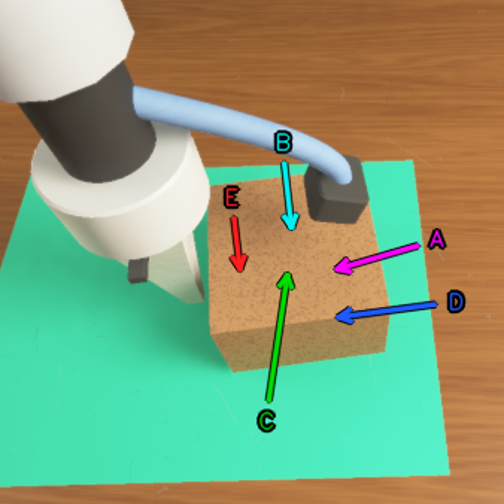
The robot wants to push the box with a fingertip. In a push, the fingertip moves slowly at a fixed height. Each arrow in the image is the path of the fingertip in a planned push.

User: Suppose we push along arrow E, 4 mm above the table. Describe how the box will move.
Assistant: It slides, and turns counterclockwise by about 20° (seen from above).
